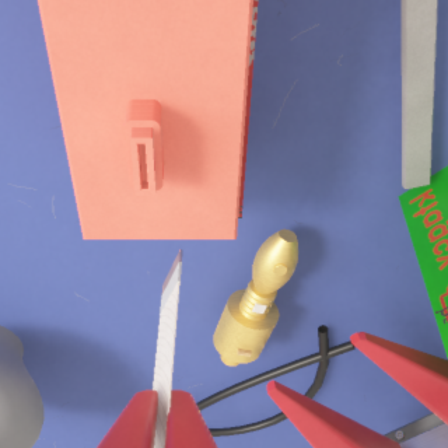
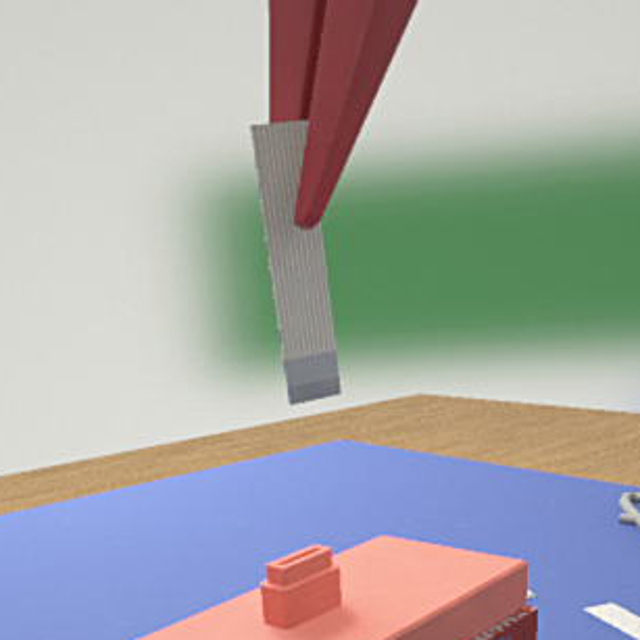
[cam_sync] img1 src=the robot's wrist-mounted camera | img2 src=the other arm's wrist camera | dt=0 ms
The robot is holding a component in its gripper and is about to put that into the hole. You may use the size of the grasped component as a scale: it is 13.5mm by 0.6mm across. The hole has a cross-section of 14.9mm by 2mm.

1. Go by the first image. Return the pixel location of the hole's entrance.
(143, 167)

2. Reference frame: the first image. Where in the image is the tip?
(172, 267)

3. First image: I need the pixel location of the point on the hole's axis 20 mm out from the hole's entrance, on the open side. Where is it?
(139, 213)

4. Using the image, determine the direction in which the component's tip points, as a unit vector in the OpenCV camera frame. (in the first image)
[0.05, -0.84, 0.55]

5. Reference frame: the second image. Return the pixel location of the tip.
(315, 399)

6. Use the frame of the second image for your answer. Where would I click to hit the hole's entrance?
(299, 556)

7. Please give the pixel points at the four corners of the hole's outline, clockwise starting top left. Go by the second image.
(276, 563), (315, 548), (321, 549), (282, 565)

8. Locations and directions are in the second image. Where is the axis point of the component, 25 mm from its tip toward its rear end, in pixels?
(300, 285)

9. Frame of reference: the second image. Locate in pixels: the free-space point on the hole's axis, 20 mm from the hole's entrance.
(293, 480)

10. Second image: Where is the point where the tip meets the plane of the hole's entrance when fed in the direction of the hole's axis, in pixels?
(325, 562)

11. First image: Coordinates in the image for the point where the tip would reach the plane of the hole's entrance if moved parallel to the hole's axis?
(175, 168)

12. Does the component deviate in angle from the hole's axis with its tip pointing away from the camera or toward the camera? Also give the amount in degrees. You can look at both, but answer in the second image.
0 degrees

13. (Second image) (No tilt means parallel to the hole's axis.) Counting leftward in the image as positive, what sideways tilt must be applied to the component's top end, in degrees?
-4°

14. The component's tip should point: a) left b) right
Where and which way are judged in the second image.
a

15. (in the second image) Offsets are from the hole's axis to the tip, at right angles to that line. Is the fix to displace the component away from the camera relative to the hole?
Yes

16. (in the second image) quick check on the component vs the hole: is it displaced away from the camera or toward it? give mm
toward the camera, 6.3 mm

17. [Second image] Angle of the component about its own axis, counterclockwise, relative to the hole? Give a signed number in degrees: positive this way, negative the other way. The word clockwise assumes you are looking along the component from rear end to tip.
-21

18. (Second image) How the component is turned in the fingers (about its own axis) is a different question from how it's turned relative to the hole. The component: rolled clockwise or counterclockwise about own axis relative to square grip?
clockwise

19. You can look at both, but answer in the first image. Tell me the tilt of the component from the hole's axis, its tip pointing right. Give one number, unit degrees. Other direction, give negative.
2
